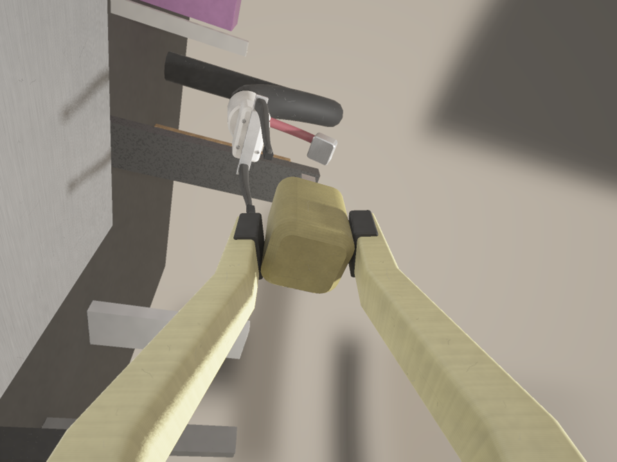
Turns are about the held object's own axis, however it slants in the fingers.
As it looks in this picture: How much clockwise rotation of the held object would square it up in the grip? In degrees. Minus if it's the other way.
-19
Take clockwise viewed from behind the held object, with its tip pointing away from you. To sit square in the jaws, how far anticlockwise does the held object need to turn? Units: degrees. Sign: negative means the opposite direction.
19
